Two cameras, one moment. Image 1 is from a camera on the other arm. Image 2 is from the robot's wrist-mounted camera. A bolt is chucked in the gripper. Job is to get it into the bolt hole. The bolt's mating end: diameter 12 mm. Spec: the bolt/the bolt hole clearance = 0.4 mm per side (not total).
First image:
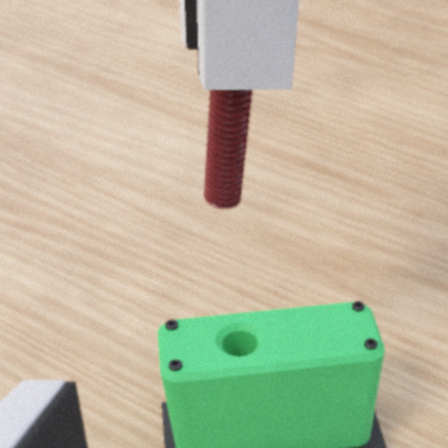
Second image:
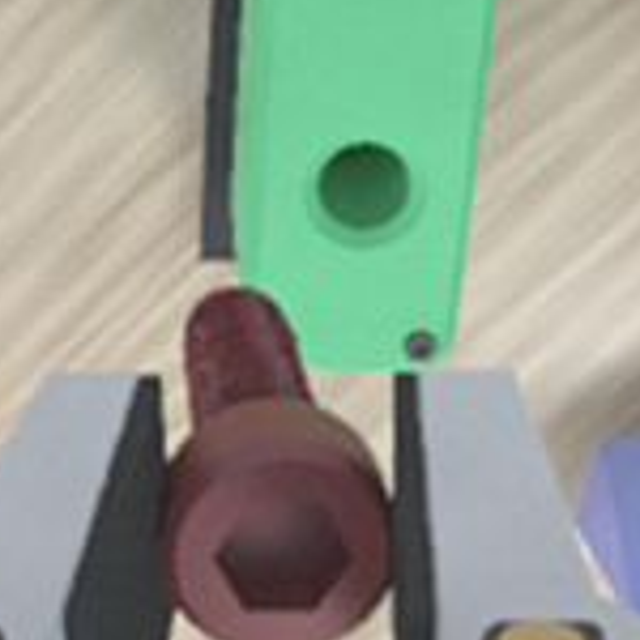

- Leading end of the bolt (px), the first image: (222,198)
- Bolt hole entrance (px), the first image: (239,339)
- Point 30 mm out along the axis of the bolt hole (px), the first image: (234,269)
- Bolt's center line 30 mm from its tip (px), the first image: (230,102)
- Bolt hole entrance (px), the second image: (365,191)
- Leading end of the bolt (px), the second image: (236,335)
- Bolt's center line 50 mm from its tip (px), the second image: (279,539)
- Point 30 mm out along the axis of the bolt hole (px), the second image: (393,284)
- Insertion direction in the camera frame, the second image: [-0.10, -0.57, 0.82]
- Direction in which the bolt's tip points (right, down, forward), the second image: [-0.14, -0.44, 0.88]
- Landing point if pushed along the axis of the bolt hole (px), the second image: (227,194)
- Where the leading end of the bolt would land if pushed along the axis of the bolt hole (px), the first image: (230,304)
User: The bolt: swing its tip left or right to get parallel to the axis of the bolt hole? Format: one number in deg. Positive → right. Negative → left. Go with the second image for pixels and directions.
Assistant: 3
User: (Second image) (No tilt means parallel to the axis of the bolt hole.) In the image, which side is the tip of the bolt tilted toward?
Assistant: Left
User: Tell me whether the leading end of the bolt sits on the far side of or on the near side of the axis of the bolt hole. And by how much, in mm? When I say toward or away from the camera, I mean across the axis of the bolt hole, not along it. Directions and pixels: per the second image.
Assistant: Near side, 3.2 mm
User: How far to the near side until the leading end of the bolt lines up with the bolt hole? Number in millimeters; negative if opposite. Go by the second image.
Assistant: -3.2
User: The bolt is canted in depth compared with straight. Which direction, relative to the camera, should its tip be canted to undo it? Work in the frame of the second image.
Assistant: Toward the camera
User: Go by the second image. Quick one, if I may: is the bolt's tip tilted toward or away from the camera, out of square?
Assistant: Away
